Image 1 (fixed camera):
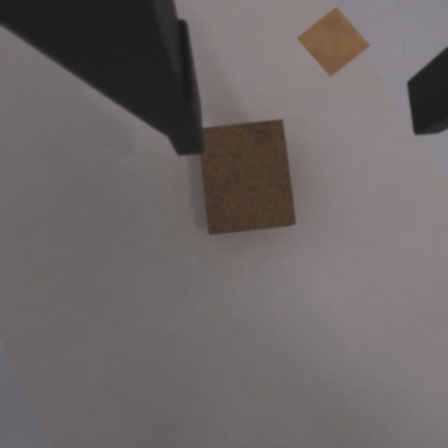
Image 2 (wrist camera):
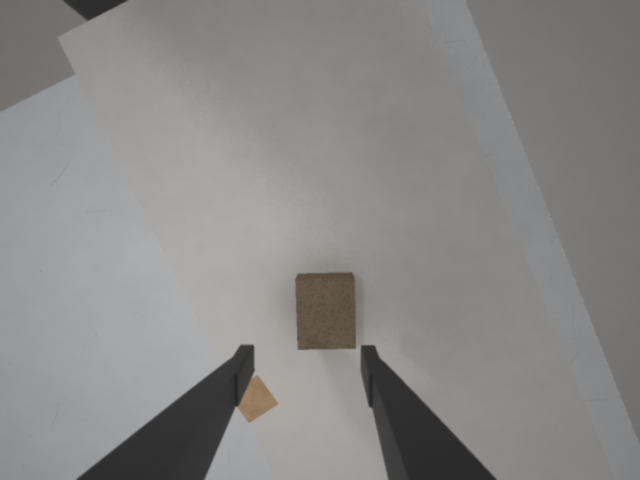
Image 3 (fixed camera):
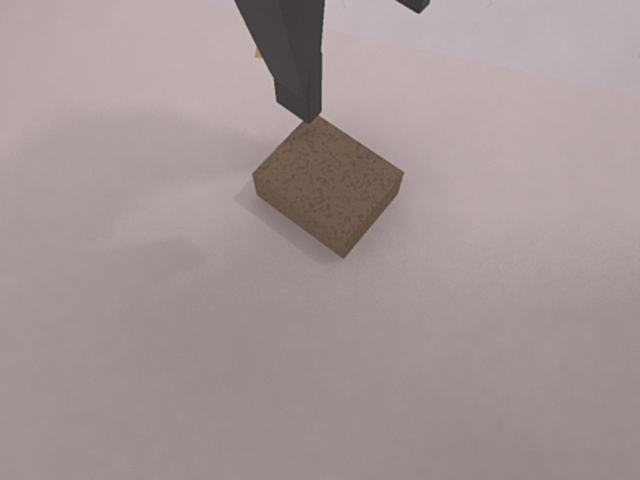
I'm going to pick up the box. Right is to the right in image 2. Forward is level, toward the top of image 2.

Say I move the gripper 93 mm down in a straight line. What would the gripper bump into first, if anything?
The box
